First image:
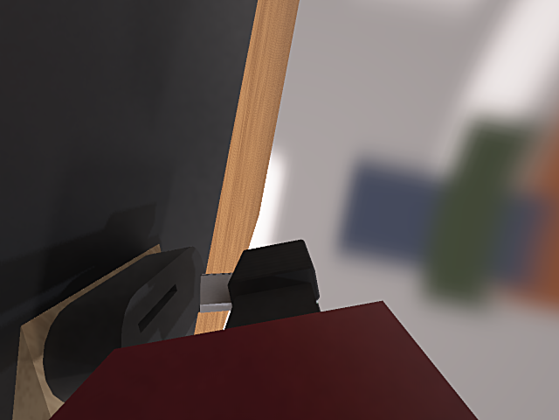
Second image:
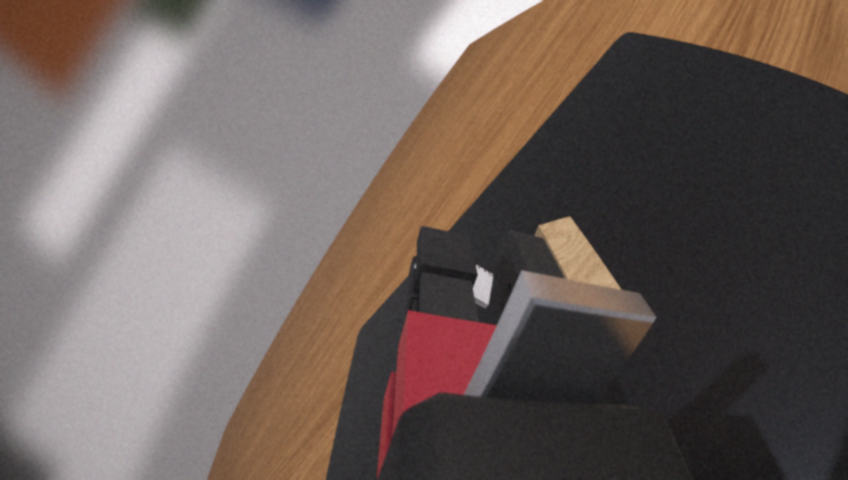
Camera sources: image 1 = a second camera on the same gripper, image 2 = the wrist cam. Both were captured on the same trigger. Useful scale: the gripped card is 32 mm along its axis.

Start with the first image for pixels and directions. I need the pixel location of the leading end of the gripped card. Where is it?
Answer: (200, 290)
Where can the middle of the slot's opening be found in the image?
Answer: (160, 304)
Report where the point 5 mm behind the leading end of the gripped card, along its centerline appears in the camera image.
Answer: (217, 289)
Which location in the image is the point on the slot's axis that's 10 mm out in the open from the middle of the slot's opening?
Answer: (196, 298)
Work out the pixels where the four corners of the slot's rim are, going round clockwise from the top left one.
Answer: (175, 283), (177, 290), (140, 333), (137, 323)
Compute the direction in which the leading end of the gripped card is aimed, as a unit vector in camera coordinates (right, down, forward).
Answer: [-0.97, -0.01, -0.25]
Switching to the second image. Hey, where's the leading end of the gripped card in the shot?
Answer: (489, 290)
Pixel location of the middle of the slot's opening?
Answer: (513, 301)
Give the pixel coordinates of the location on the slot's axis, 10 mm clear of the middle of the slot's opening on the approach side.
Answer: (491, 297)
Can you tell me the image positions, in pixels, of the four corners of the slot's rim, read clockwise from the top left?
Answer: (509, 282), (520, 319), (518, 323), (507, 286)
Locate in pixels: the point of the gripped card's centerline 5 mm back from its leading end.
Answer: (479, 284)
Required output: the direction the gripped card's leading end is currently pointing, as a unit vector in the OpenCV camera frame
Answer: [0.87, 0.50, -0.01]
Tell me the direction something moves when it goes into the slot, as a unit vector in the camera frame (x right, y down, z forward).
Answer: [0.97, 0.20, 0.11]
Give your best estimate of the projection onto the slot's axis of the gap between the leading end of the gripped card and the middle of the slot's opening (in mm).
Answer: 9.7
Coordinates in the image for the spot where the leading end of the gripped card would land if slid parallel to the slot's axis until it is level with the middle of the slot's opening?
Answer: (511, 294)
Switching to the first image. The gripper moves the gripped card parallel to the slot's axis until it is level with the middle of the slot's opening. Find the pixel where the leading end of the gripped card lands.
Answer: (167, 296)
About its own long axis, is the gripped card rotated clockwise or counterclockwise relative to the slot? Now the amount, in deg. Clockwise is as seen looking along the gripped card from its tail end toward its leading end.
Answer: 0 degrees
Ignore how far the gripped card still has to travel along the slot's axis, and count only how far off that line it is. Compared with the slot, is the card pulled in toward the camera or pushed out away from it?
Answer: Pushed out
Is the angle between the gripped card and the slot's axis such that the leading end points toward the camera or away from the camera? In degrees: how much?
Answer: 18 degrees toward
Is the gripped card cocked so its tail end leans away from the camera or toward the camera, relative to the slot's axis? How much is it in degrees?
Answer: 18 degrees away
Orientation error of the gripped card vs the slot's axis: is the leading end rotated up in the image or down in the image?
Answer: up
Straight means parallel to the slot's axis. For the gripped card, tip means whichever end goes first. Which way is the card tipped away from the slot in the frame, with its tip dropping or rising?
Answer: rising
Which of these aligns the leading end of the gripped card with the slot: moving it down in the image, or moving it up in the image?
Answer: down
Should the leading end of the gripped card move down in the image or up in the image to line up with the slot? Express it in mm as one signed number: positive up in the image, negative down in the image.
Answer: -1.8
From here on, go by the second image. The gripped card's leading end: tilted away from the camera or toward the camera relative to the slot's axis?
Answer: toward
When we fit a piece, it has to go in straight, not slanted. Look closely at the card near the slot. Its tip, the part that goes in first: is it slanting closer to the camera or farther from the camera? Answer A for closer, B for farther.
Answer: A
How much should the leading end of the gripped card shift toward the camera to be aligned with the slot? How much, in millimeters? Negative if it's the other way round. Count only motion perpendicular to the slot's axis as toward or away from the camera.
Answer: 4.1
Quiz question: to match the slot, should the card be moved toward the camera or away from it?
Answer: Toward it
